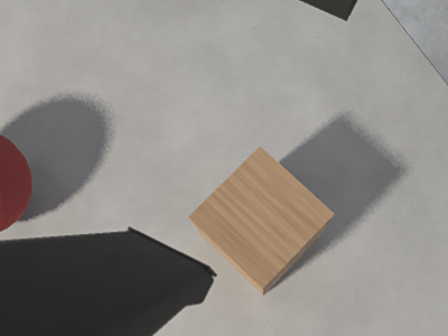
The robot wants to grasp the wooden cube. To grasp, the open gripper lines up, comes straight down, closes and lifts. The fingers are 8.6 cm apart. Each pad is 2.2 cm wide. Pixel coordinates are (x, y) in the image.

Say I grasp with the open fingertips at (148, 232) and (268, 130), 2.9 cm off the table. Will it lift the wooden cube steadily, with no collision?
No.
